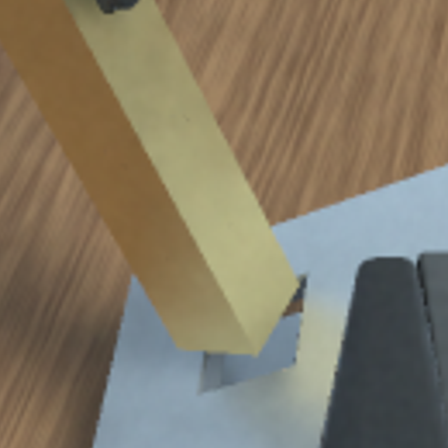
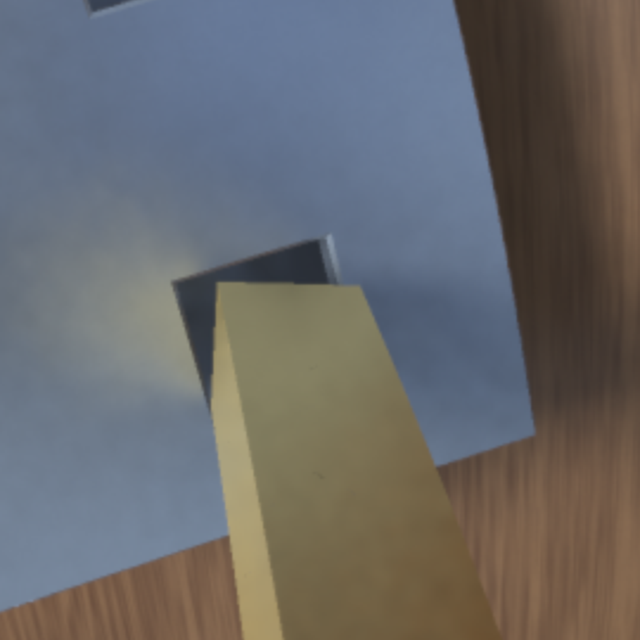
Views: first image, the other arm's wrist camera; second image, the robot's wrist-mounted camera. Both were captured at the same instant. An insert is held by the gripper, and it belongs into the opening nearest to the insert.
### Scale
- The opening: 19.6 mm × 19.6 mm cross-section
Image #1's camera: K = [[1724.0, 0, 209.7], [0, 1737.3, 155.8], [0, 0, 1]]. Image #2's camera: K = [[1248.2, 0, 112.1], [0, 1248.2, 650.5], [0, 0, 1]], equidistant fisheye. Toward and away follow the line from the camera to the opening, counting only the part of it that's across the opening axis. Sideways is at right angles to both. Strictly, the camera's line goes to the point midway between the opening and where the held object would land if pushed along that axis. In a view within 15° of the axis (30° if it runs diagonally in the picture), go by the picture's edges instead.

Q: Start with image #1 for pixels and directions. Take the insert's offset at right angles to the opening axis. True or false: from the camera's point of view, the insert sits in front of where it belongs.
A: False

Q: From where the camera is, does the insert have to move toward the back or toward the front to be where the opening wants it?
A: front
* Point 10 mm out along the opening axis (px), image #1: (220,300)
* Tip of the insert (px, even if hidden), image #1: (240,319)

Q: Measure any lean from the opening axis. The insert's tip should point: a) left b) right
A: b

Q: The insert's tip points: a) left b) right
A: a
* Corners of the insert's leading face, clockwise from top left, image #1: (224,286), (296,290), (257,355), (185,349)
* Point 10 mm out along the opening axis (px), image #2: (293,357)
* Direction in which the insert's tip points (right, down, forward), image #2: [-0.01, -0.65, 0.76]
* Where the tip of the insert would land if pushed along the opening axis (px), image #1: (251,330)
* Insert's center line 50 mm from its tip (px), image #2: (348,595)
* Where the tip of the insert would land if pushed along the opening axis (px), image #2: (276,337)
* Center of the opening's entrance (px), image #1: (252,333)

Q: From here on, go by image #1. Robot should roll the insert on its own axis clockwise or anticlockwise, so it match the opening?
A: anticlockwise

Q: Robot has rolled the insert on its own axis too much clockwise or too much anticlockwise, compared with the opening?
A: clockwise
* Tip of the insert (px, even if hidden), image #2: (283,344)
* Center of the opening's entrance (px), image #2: (272,332)
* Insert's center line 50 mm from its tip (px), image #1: (120,100)

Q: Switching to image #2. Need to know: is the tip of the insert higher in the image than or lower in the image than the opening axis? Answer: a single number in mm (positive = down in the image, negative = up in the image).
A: +1

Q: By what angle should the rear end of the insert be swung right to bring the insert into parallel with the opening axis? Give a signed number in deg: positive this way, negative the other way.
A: +7

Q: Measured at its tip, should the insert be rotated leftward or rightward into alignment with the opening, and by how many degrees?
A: Leftward, 7°
